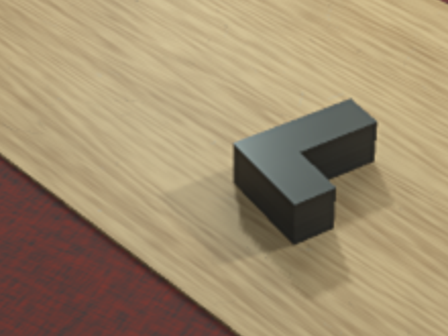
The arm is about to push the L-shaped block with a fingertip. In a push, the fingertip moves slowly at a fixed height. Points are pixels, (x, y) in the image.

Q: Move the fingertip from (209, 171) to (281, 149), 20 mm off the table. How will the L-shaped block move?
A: It slides, and turns clockwise by about 35° (seen from above).
